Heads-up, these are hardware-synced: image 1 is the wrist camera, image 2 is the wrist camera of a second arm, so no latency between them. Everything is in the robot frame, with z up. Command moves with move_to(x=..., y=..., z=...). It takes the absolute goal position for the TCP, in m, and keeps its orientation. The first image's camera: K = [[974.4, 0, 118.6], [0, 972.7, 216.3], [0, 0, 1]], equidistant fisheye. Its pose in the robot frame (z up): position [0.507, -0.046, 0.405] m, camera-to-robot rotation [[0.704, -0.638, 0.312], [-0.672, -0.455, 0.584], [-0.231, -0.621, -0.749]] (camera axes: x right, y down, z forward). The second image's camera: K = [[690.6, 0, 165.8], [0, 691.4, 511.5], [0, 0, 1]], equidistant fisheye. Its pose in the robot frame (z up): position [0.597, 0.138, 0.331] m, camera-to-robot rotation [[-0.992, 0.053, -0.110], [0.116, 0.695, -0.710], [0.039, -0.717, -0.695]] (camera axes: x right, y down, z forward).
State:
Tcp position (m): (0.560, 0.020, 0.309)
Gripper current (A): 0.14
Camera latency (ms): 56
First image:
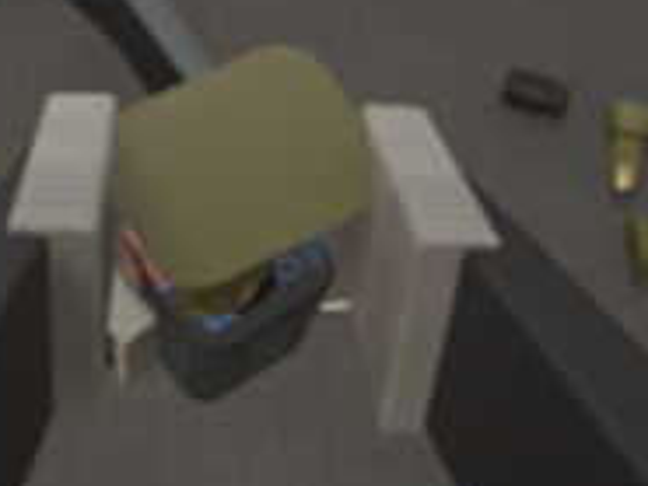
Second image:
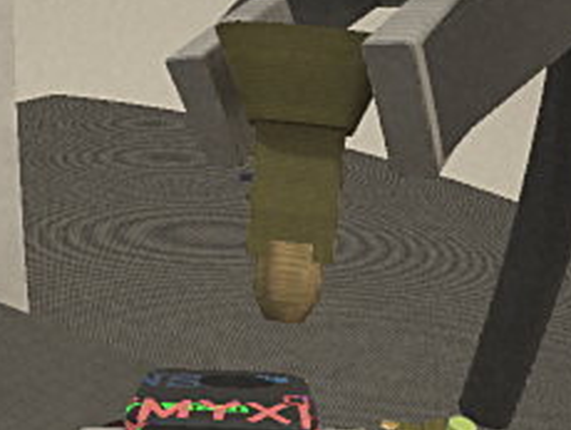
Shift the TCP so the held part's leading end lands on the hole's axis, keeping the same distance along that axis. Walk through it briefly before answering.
Now at (0.560, 0.020, 0.309)
Move by (0.009, 0.002, 0.001)
x: 0.560 + 0.009 = 0.569
y: 0.020 + 0.002 = 0.022
z: 0.309 + 0.001 = 0.310
Answer: move_to(x=0.569, y=0.022, z=0.310)
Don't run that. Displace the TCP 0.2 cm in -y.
move_to(x=0.560, y=0.018, z=0.309)
